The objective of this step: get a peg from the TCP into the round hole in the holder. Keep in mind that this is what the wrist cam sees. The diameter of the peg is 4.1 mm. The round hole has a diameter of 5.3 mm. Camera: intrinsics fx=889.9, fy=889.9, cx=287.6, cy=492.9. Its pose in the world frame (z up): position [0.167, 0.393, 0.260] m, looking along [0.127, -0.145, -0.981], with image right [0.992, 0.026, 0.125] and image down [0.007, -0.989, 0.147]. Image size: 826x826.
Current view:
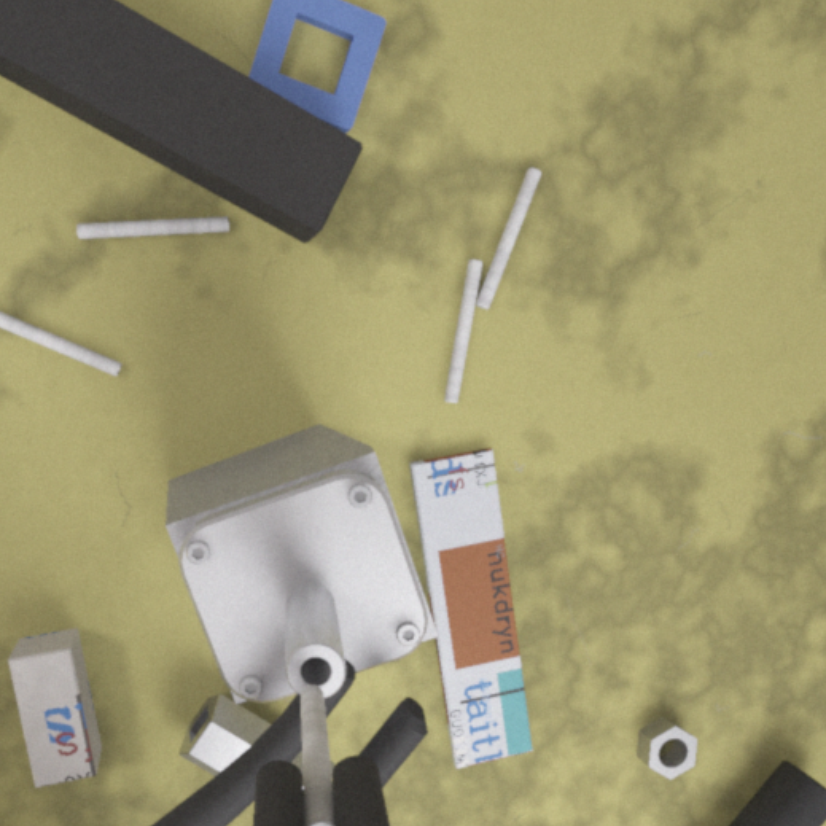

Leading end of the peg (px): [312, 695]
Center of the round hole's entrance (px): [315, 672]
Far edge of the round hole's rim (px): [316, 686]
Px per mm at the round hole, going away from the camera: 5.4
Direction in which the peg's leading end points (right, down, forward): [0.00, -0.19, 0.98]
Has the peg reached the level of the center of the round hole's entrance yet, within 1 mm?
Yes
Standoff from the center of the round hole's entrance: 0.2 mm
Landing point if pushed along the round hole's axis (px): [312, 694]
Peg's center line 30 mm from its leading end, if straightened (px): [317, 783]
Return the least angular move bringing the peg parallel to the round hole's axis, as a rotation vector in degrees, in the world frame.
[0, 0, 0]
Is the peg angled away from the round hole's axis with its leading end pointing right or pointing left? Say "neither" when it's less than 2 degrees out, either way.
neither
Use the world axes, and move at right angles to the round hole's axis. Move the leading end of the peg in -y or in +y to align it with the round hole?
+y
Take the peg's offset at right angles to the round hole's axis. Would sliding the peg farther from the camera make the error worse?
Yes
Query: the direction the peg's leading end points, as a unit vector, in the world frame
[0.12, 0.05, -0.99]
